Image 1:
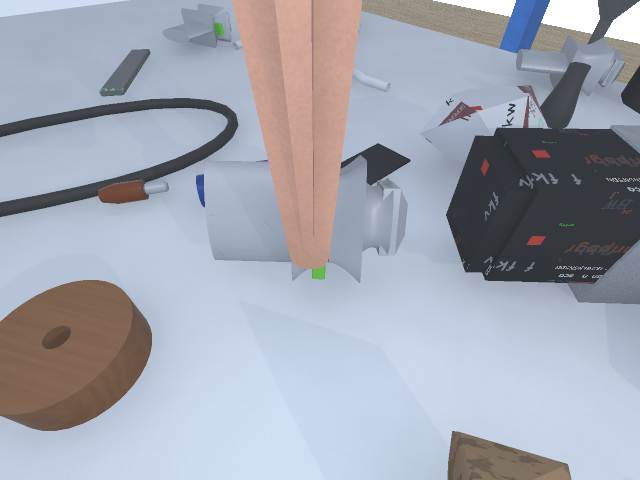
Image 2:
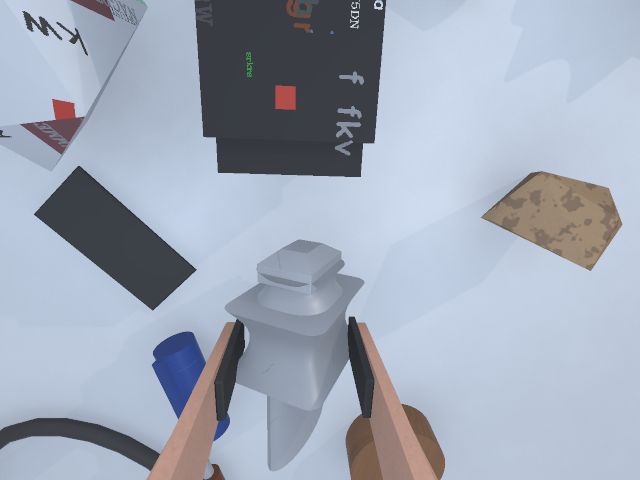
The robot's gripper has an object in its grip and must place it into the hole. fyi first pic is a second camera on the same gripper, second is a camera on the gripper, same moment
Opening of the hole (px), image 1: (470, 205)
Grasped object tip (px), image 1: (403, 217)
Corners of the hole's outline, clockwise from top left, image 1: (474, 157), (493, 194), (465, 251), (452, 213)
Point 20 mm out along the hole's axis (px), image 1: (412, 204)
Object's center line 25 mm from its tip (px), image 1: (333, 215)
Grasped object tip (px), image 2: (302, 245)
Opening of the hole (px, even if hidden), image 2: (292, 168)
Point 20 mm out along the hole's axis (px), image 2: (291, 239)
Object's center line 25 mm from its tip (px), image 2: (300, 319)
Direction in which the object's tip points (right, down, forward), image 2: [0.04, -0.96, -0.29]
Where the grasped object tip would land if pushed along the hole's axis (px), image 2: (304, 167)
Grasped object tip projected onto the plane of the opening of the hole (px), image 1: (469, 218)
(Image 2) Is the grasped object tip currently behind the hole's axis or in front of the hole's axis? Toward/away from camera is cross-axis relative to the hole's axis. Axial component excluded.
Behind
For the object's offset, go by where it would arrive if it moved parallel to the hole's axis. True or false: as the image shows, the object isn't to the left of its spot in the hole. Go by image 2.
True
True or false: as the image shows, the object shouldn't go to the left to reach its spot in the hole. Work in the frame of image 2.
False
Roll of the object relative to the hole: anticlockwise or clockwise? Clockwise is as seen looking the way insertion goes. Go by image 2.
Anticlockwise
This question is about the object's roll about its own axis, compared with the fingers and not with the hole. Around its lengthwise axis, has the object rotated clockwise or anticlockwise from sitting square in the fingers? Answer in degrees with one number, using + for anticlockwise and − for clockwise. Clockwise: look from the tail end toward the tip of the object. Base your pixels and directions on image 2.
+28
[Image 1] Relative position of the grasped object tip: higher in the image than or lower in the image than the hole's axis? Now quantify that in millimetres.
5 mm lower
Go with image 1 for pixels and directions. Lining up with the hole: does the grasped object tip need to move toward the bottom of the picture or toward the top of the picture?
Up
